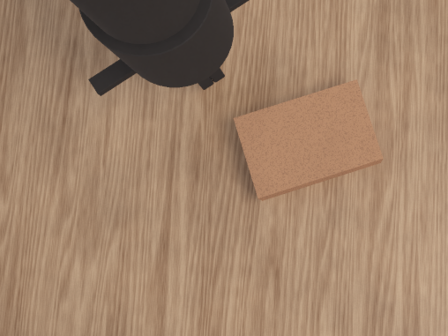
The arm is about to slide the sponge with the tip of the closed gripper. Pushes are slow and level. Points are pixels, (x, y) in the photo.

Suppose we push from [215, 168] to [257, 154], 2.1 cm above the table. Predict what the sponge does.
It slides along with almost no turn.
